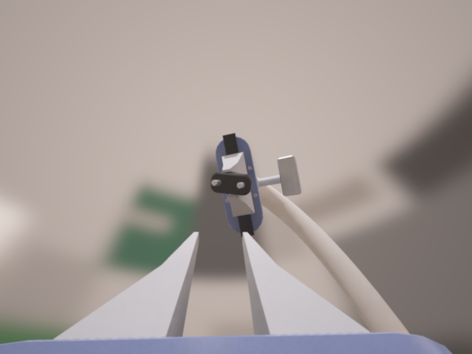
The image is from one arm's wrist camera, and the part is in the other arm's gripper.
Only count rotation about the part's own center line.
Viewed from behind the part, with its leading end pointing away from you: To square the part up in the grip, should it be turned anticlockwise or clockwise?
clockwise
